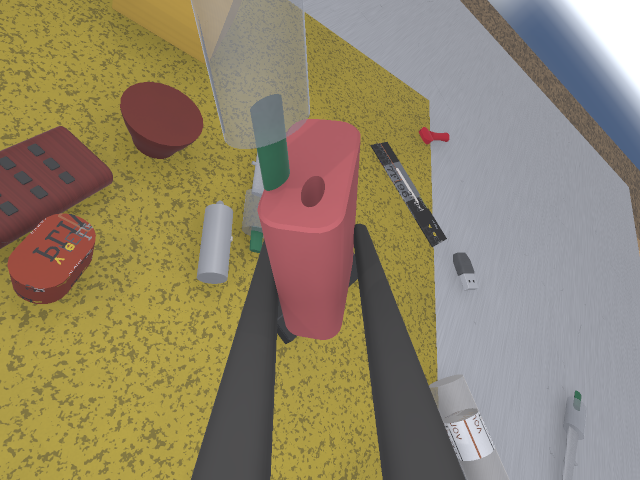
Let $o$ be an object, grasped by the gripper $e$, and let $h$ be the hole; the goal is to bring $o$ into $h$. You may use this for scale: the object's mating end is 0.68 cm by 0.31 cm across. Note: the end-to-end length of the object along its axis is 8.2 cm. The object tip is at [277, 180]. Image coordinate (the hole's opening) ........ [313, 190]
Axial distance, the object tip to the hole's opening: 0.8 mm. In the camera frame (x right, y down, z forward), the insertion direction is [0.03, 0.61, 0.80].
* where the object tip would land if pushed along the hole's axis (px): [277, 183]
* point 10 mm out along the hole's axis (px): [309, 144]
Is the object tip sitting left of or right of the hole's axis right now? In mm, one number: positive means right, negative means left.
-6.0
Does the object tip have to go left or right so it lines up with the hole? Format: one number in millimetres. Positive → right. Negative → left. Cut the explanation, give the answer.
+6.0
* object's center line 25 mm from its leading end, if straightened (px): [252, 34]
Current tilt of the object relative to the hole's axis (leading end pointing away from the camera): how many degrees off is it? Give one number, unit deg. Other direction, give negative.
-7
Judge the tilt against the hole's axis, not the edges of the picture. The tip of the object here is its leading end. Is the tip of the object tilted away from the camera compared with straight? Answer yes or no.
no
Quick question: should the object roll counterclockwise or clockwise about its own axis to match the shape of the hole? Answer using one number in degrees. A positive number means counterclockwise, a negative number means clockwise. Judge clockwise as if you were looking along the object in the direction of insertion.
+20
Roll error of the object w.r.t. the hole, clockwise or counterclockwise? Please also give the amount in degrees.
clockwise, 20 deg
